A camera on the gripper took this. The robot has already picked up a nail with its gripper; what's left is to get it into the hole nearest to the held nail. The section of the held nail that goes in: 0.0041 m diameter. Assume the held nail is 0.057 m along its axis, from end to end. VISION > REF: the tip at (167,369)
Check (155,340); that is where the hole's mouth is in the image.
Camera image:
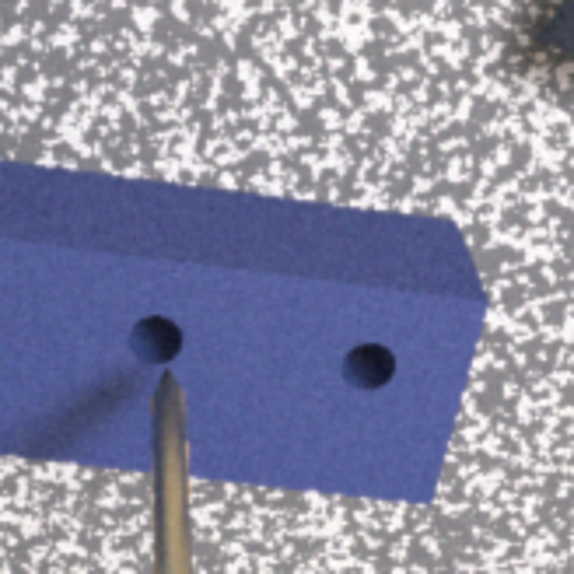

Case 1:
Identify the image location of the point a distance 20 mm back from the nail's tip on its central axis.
(170,473)

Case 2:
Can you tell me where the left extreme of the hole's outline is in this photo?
(128,340)

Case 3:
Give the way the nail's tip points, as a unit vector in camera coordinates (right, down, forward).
[-0.02, -0.65, 0.76]

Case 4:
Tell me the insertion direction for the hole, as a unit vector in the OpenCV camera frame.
[-0.01, -0.56, 0.83]

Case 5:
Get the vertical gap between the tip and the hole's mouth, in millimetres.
3.2 mm

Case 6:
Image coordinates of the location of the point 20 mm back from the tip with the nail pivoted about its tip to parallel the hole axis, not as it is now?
(168,456)

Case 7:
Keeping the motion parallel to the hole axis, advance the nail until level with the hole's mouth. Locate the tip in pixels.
(167,356)

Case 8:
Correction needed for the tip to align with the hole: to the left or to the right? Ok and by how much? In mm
left, 1.4 mm

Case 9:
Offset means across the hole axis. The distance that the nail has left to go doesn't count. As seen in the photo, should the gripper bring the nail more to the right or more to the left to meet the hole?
It should bring it more to the left.

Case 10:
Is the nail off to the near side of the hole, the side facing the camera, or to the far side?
far

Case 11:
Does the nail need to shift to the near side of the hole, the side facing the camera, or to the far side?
near

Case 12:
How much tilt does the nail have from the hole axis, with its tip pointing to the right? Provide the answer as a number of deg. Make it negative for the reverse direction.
-1

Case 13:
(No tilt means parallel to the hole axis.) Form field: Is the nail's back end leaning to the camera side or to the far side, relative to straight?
The back end leans 7° to the far side.
